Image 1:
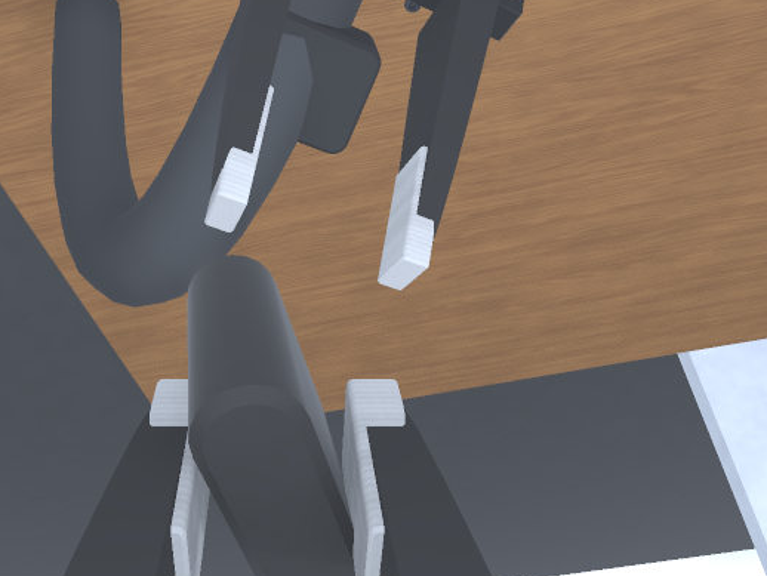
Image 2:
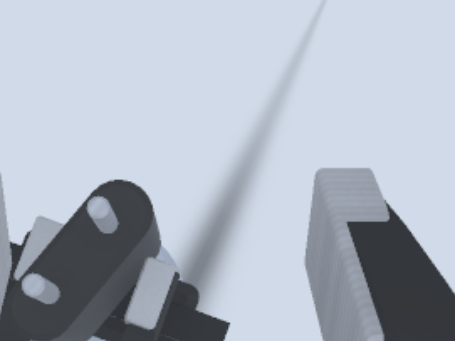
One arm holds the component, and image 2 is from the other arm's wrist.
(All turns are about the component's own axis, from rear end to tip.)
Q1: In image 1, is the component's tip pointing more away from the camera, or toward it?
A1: Away
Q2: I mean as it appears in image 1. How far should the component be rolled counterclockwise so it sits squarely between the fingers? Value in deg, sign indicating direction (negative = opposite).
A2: -19
